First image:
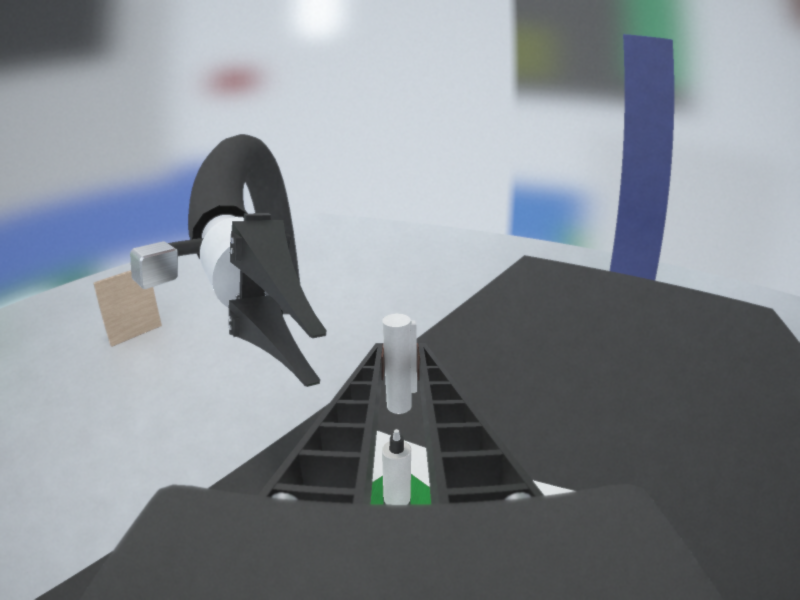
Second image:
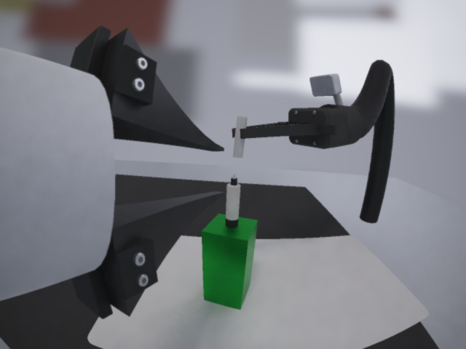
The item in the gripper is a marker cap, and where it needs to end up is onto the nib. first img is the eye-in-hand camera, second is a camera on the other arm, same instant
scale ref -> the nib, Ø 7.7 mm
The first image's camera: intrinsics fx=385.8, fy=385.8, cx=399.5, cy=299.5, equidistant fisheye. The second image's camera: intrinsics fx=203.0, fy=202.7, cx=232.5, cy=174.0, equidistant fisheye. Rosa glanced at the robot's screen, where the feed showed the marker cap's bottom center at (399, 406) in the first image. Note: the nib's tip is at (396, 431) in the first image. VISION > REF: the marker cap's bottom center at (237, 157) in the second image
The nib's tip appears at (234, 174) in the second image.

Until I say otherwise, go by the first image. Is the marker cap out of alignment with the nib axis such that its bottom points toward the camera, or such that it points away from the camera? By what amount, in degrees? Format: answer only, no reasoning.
away, 3°
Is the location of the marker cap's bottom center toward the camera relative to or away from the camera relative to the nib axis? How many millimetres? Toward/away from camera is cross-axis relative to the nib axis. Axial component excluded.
toward, 4 mm
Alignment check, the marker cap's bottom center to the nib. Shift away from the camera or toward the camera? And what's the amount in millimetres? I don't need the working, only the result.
away, 4 mm
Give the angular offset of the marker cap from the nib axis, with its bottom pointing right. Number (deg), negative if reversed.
1
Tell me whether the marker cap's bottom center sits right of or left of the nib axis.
right
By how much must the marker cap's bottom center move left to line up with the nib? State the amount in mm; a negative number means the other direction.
1
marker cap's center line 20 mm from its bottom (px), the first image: (398, 370)
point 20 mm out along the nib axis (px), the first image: (396, 398)
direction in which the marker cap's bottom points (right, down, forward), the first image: [0.03, 0.91, 0.42]
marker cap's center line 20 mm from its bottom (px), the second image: (239, 139)
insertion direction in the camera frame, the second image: [-0.05, 0.97, 0.22]
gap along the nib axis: 19 mm
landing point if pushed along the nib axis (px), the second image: (236, 173)
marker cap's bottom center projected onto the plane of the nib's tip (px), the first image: (399, 436)
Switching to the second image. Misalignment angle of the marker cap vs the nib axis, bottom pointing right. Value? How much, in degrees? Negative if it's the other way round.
-3
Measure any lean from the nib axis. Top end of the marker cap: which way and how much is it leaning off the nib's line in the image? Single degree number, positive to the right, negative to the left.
3°
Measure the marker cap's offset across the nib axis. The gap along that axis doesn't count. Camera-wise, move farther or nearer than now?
Nearer
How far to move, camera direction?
3 mm toward the camera.
